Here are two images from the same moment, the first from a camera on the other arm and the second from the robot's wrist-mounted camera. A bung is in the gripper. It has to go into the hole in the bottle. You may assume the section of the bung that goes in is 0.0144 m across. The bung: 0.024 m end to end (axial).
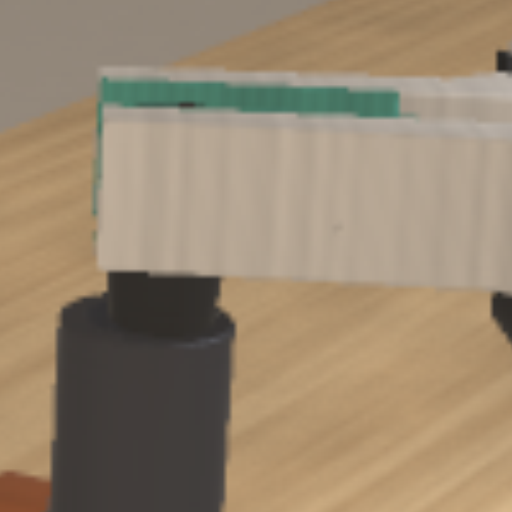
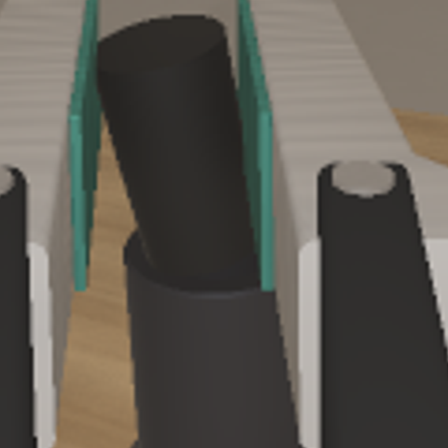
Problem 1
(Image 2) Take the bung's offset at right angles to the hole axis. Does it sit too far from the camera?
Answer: No.
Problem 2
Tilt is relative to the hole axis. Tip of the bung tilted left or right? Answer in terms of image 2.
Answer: Right
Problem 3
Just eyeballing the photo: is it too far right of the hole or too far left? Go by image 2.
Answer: It's too far left.
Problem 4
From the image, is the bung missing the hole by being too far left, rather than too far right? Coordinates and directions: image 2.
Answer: Yes
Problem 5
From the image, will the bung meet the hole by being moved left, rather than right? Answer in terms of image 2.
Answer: No
